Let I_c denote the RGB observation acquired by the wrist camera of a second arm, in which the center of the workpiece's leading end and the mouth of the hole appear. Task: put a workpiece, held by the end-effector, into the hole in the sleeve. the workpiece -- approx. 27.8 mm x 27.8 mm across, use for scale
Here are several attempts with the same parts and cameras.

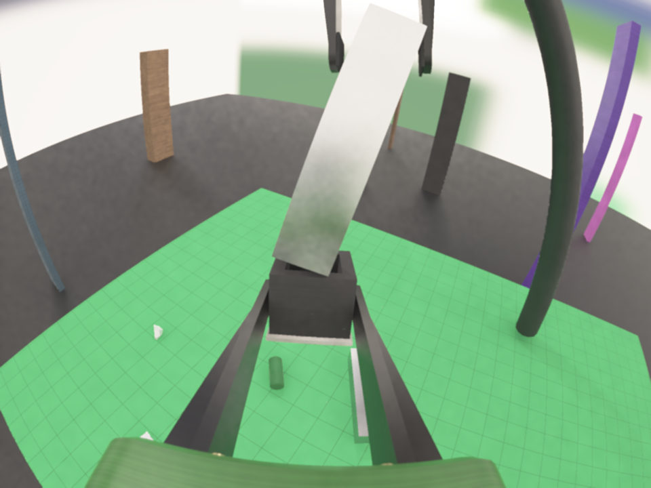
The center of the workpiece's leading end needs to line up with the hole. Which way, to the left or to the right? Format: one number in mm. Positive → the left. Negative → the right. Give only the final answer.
-6

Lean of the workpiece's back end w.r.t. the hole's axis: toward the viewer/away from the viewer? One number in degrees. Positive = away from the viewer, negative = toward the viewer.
0.9

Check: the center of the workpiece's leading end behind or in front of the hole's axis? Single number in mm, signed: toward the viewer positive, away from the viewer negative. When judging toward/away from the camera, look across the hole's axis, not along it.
6

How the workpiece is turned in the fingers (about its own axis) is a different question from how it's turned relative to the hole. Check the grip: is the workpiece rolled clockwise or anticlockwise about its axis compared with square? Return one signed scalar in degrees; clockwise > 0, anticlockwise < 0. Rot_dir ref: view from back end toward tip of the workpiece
-13.2

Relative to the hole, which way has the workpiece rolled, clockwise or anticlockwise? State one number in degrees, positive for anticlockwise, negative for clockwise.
-0.3

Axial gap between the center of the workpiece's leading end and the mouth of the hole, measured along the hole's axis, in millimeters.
4 mm

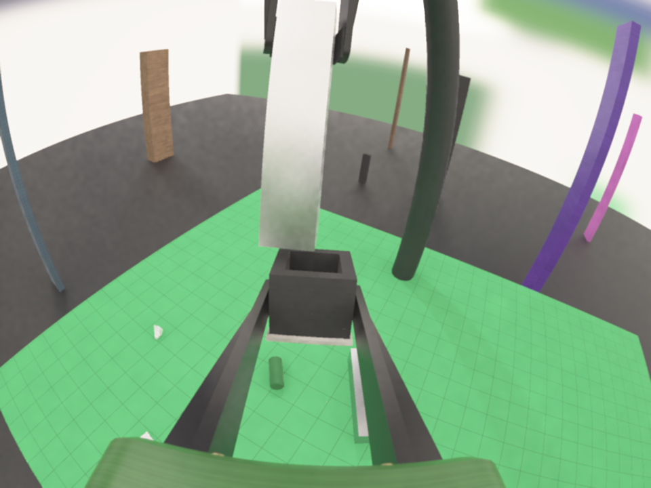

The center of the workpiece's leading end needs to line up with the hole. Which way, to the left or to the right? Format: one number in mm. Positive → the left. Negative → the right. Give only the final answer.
-13

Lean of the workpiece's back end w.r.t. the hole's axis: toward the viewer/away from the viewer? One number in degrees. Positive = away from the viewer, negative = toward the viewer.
1.7

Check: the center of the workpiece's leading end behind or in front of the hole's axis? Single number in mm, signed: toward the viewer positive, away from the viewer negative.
-7

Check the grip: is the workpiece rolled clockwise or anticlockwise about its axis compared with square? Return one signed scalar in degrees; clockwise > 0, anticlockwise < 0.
16.3

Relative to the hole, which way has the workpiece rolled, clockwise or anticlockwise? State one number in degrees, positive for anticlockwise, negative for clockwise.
-2.7

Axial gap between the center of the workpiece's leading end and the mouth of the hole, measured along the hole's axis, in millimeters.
8 mm

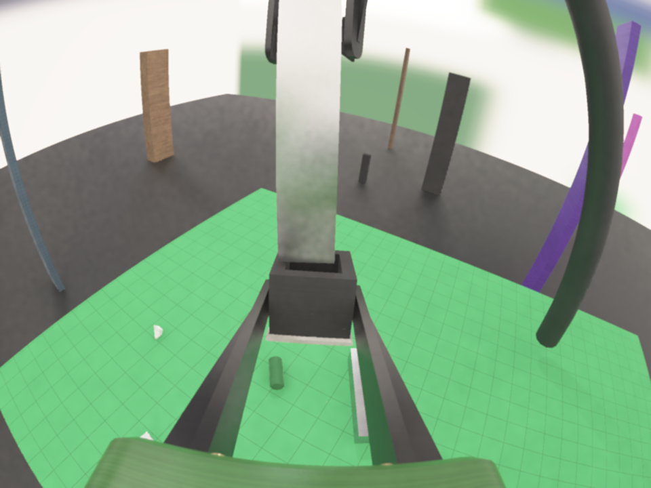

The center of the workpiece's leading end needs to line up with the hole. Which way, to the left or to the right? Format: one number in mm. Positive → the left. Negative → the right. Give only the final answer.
-4

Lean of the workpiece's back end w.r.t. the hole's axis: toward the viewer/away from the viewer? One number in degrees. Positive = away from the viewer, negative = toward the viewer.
-3.2

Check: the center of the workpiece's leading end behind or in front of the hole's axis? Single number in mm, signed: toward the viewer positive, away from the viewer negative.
-4

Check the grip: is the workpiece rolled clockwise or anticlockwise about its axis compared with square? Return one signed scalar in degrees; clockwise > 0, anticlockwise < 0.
-24.4

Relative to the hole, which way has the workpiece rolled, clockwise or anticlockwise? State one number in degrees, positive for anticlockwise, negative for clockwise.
-1.7

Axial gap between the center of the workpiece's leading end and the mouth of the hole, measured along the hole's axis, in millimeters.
4 mm

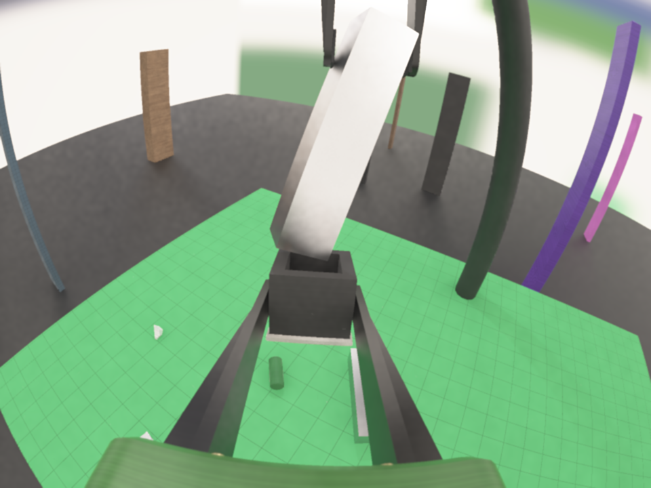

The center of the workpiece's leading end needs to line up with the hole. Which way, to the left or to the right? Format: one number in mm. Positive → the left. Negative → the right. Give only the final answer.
-10

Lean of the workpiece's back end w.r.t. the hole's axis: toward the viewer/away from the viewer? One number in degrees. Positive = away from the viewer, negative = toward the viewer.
0.3

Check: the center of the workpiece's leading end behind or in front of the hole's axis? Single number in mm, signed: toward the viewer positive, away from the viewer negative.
-5

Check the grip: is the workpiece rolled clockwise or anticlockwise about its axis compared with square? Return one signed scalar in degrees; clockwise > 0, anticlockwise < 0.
-16.5

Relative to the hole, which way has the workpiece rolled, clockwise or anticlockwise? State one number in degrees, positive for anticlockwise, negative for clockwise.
16.4

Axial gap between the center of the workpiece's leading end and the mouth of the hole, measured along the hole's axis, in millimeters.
7 mm

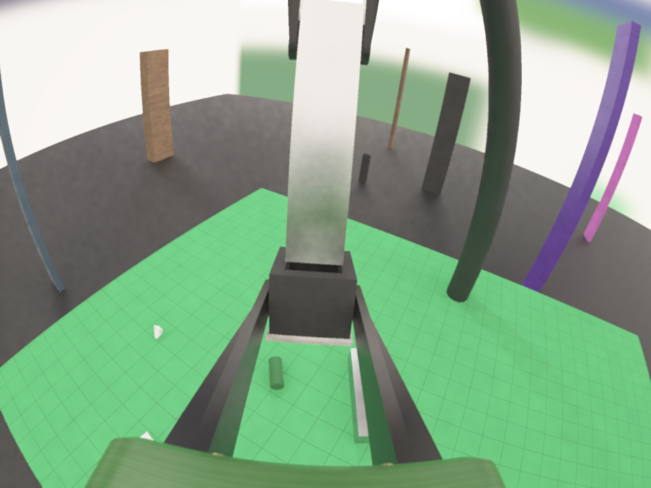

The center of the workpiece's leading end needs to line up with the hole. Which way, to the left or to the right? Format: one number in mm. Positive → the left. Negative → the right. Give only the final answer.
0

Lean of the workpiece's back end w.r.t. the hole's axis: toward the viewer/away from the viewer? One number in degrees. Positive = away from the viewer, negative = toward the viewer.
0.0

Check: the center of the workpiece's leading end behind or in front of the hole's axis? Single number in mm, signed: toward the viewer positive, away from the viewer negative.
0

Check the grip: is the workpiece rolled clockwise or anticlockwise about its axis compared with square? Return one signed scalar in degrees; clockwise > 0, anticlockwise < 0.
0.0

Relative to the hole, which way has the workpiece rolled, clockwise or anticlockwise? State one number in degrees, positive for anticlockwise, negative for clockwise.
0.0

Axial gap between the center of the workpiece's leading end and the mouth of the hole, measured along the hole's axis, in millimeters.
4 mm

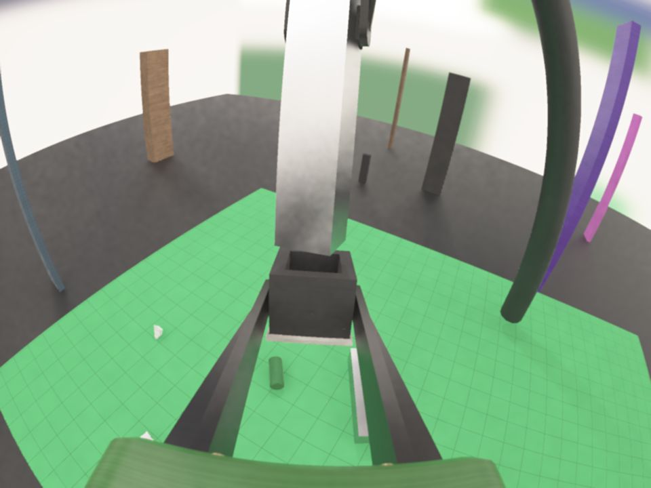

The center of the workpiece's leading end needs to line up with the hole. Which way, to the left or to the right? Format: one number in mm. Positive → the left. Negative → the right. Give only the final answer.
-2

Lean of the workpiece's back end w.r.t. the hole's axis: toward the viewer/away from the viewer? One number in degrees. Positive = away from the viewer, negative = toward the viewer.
0.0

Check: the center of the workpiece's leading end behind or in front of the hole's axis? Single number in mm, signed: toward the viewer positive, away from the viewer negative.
4

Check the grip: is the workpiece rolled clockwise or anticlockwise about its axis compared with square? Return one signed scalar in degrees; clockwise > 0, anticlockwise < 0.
4.4

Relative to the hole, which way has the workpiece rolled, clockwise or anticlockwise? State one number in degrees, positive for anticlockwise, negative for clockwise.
-19.1

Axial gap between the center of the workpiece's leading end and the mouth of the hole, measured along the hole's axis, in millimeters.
11 mm

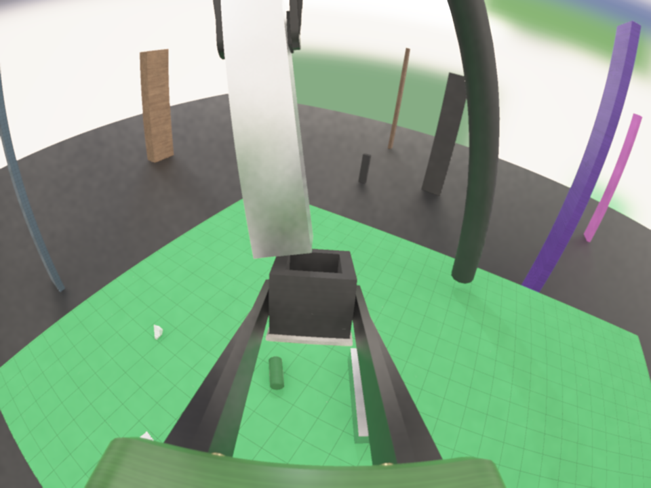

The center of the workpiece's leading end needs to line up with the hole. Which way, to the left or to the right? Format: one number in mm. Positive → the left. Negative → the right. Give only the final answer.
-15

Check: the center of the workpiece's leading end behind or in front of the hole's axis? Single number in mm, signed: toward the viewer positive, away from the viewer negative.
2

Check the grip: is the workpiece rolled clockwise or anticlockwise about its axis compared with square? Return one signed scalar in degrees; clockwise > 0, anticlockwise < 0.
0.0

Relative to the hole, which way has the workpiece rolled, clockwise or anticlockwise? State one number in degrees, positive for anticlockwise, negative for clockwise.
0.0

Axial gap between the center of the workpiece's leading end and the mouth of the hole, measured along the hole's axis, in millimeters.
8 mm

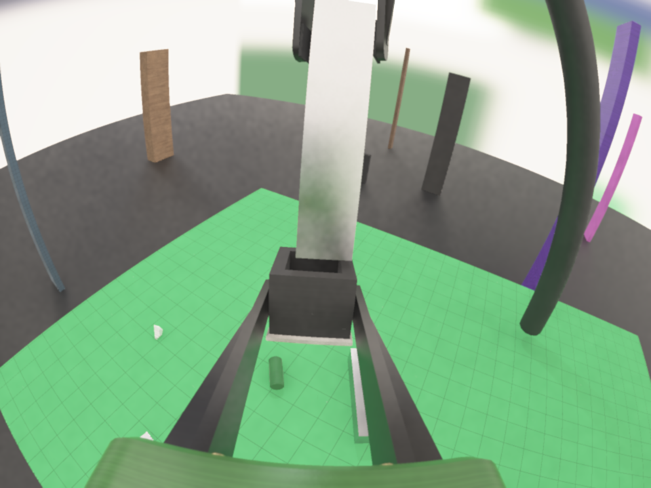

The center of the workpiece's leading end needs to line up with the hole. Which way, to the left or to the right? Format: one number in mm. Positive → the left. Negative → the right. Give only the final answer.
4

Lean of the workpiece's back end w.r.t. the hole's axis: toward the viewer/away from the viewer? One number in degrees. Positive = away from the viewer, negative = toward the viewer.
-1.9

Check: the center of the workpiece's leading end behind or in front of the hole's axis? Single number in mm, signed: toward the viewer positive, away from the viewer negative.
-4

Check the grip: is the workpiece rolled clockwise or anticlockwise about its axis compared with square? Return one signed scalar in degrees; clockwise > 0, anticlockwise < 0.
-21.9

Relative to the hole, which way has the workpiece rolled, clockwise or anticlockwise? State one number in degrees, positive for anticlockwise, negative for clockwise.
2.6

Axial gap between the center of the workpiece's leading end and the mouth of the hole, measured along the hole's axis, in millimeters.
6 mm
